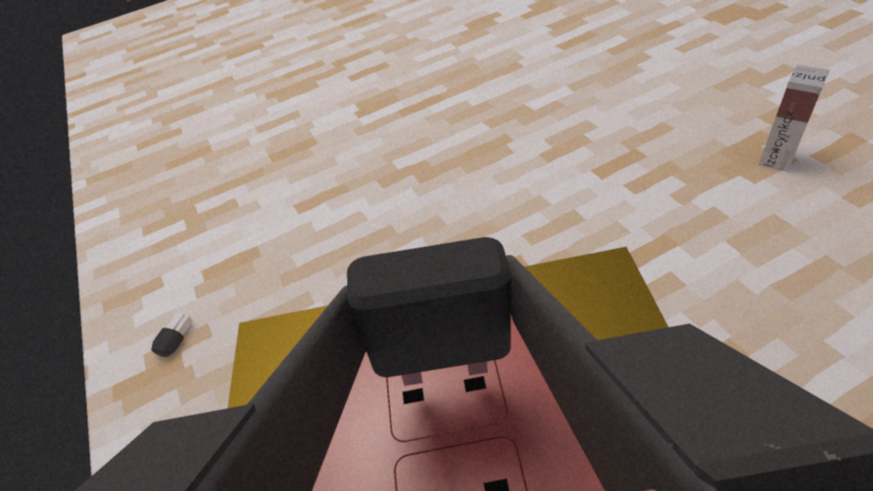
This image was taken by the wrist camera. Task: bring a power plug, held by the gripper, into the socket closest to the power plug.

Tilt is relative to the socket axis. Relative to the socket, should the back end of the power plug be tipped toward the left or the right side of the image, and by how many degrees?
Toward the left side, 2 degrees

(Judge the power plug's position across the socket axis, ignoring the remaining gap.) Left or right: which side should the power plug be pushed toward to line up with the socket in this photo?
left
